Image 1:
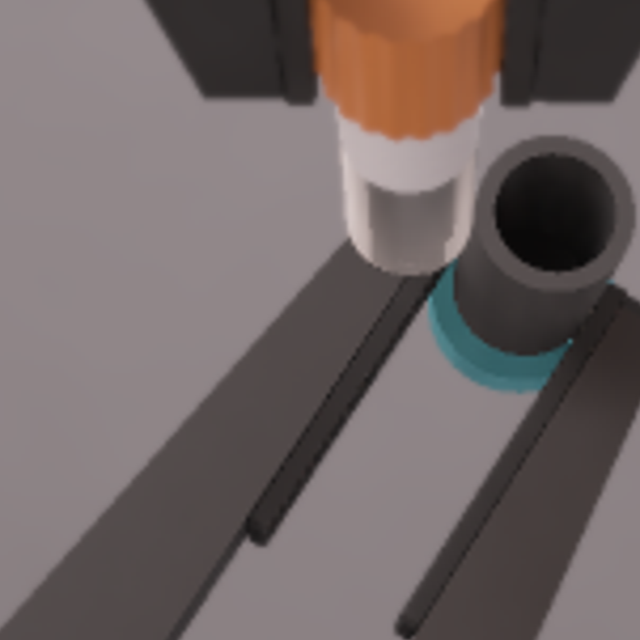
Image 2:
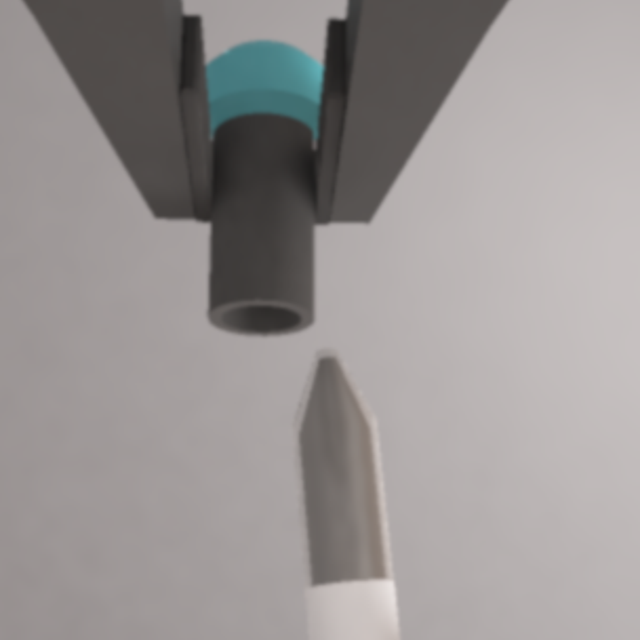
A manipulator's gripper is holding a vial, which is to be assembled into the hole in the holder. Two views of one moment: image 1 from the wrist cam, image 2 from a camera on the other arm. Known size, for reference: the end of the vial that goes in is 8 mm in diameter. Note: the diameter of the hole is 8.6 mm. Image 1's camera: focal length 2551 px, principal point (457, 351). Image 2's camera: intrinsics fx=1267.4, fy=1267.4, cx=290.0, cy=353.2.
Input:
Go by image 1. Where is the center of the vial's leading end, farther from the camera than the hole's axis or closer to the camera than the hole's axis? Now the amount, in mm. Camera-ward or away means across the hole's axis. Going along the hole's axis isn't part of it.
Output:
Closer, 8 mm
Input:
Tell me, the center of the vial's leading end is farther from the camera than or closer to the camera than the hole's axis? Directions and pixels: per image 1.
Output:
Closer
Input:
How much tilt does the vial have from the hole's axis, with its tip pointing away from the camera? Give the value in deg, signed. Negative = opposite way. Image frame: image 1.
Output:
-3.2
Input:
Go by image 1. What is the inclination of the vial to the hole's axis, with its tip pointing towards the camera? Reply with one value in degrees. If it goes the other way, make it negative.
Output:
3.2
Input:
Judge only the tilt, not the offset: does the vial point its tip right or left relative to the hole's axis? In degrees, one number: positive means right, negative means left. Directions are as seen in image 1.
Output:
4.6
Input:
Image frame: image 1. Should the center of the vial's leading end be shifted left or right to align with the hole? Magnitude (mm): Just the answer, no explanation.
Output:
Right, 9 mm
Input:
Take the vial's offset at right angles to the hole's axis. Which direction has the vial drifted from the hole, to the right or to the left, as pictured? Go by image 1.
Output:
It has drifted to the left.
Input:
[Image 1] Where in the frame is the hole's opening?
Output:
(555, 212)
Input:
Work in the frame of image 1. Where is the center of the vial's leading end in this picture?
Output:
(409, 252)
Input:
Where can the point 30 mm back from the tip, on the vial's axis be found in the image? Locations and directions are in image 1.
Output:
(408, 75)
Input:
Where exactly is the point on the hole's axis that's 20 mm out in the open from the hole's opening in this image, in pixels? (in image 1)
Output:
(591, 126)
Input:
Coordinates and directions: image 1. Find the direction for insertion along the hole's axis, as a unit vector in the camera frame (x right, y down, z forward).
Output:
[-0.07, 0.21, 0.97]
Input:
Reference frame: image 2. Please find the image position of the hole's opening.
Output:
(261, 319)
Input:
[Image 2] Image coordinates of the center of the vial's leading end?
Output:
(326, 351)
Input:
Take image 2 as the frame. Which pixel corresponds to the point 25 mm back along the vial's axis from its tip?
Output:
(352, 614)
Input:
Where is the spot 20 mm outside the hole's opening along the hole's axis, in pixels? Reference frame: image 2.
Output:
(258, 507)
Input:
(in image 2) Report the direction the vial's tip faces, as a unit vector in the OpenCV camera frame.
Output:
[-0.08, -0.96, 0.27]
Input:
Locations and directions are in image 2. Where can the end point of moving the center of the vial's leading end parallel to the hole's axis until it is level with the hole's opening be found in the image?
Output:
(326, 287)
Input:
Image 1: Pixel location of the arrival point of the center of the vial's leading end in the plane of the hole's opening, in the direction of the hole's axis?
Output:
(404, 276)
